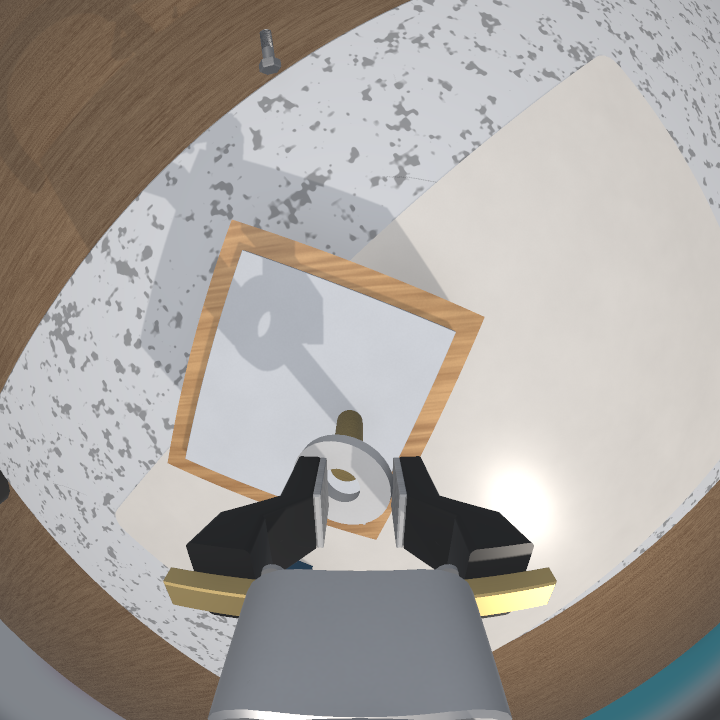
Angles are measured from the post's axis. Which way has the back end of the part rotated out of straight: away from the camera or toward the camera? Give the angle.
Away from the camera, 6°

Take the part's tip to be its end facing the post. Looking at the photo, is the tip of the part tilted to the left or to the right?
To the right.

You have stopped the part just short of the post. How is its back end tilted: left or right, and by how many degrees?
Left, 16°

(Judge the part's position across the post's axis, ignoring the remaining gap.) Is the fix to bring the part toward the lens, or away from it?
Toward the lens, 1 mm.

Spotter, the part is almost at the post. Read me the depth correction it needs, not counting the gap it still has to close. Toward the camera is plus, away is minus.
+1 mm

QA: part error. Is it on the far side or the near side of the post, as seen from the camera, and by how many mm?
Far side, 1 mm
